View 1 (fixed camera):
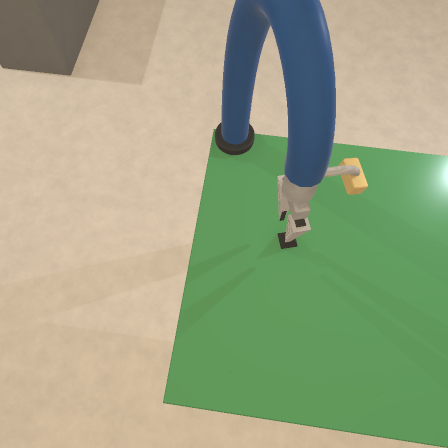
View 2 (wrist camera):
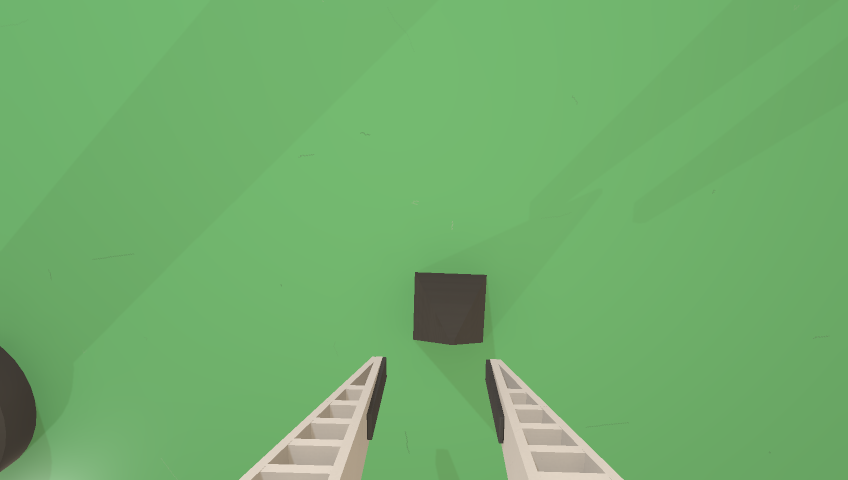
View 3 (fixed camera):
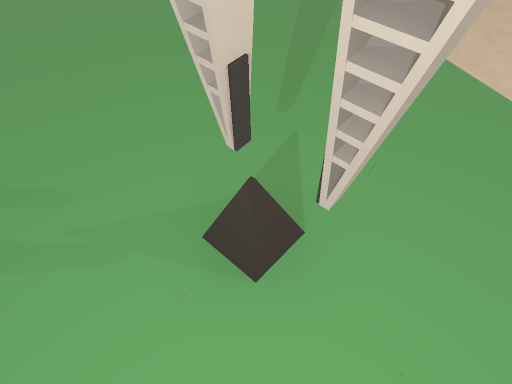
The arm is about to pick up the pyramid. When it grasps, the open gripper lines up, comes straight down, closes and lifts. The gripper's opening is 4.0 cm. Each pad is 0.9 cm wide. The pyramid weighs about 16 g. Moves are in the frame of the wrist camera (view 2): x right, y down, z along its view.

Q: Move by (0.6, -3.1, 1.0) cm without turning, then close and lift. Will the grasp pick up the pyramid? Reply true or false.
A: false

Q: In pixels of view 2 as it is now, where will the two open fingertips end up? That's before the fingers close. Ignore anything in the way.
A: (403, 288) and (497, 289)

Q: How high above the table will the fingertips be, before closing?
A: 2.7 cm

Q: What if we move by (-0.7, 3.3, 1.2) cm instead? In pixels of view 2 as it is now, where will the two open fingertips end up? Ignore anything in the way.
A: (372, 435) and (465, 437)

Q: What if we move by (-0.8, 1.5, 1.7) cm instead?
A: (371, 389) and (461, 391)

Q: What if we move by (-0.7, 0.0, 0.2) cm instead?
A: (369, 365) and (466, 368)

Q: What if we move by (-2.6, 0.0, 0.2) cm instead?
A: (323, 365) and (420, 367)

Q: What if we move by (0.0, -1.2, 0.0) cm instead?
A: (386, 336) and (485, 338)
